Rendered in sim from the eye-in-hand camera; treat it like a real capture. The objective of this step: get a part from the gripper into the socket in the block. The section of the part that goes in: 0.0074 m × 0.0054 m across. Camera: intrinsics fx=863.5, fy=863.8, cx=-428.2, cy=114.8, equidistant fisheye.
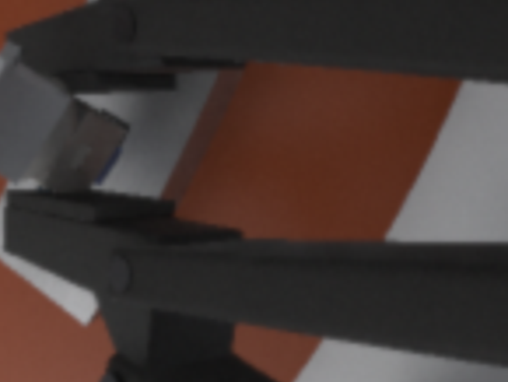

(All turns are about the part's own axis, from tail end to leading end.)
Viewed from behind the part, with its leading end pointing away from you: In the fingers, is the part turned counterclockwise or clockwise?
clockwise
